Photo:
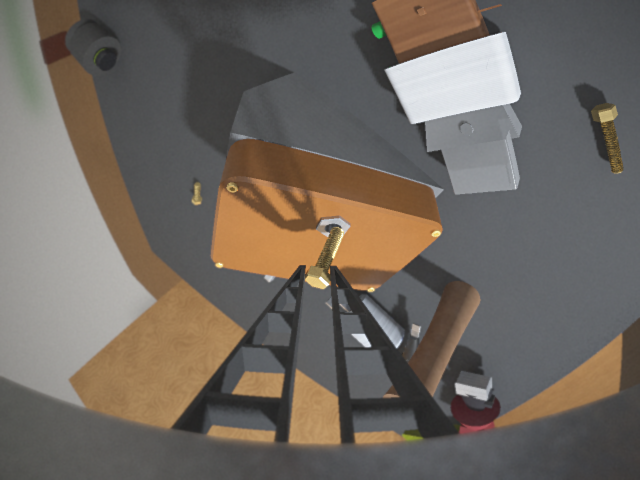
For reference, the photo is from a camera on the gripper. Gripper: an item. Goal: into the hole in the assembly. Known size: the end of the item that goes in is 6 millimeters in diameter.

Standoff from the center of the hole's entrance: 1.1 mm
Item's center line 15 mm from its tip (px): (325, 258)
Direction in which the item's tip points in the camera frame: [0.36, -0.77, 0.53]
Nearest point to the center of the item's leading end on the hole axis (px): (333, 230)
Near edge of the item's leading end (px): (338, 227)
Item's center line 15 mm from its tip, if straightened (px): (338, 261)
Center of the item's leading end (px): (338, 231)

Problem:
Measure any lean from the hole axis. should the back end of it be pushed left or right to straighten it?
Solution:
right
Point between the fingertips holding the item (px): (317, 270)
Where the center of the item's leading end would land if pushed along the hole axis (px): (338, 228)

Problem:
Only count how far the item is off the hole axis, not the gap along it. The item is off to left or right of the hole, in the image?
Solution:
Right

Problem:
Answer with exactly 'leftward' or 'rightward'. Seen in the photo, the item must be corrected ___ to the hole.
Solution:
leftward
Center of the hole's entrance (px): (333, 228)

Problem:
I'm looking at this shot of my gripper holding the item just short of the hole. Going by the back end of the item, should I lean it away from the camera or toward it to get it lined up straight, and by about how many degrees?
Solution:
Away from the camera, 3°

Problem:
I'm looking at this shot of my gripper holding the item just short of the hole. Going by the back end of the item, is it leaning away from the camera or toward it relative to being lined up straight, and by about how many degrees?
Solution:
Toward the camera, 3°
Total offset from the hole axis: 2.2 mm
